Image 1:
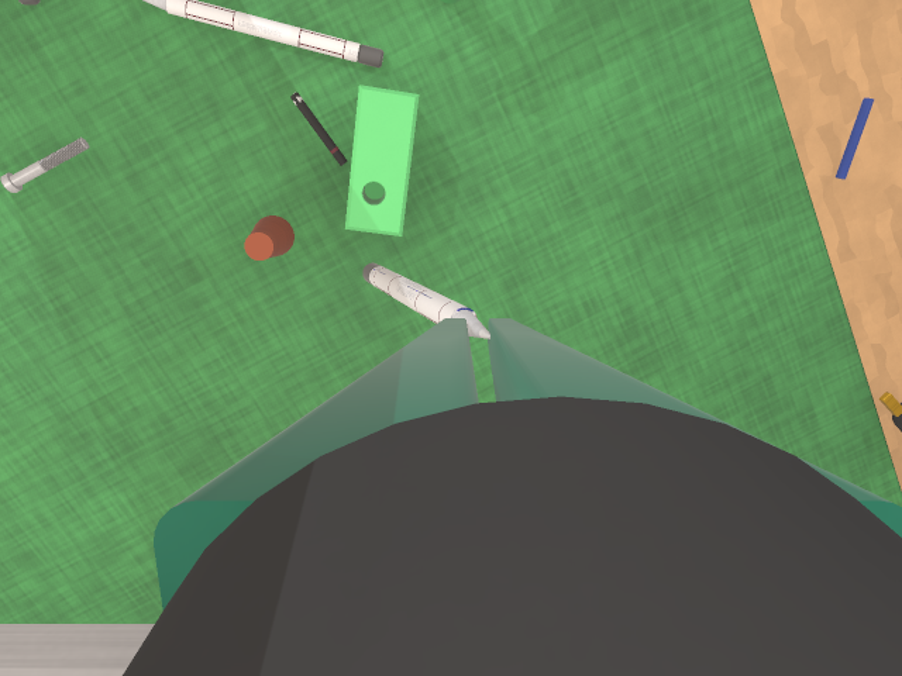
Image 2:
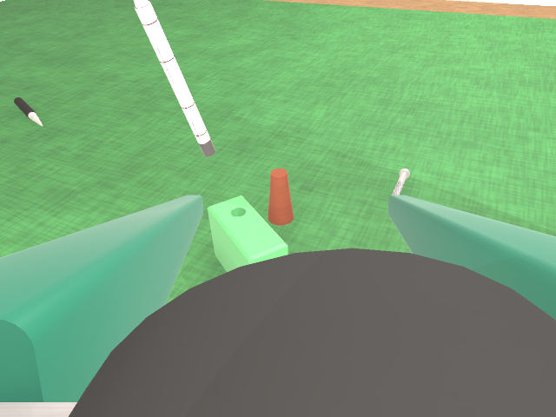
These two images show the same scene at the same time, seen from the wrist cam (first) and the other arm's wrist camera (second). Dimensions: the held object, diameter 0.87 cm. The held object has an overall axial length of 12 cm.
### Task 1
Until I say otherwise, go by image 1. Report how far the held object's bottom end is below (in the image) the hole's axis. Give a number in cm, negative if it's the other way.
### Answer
3.14
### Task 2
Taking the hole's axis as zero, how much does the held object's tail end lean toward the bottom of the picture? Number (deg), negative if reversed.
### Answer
-1
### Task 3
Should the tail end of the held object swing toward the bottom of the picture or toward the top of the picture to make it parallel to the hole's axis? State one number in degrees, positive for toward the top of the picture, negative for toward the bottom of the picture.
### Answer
-1
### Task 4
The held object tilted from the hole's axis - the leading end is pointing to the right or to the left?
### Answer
left
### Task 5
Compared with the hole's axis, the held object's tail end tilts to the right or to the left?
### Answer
right
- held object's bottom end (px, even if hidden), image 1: (371, 272)
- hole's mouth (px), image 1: (373, 193)
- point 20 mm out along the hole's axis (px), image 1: (373, 195)
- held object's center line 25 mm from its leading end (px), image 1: (388, 281)
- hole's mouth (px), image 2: (238, 211)
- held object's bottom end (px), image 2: (210, 153)
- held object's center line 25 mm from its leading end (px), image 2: (196, 124)
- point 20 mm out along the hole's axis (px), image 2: (235, 187)
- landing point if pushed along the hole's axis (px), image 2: (215, 191)
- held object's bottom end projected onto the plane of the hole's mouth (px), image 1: (372, 261)
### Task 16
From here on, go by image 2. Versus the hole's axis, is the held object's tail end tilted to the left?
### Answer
yes
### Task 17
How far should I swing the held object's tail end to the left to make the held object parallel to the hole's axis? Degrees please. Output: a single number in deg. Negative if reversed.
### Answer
-13
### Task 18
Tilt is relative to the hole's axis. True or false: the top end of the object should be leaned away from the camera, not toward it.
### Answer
True
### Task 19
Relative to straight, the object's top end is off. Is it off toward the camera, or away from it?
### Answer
toward
